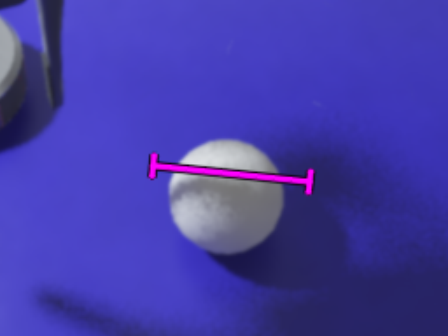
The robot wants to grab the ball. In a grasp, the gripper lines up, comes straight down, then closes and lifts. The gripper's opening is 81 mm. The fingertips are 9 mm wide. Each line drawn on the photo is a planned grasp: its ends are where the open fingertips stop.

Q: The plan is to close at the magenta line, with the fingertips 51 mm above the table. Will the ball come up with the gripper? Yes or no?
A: No
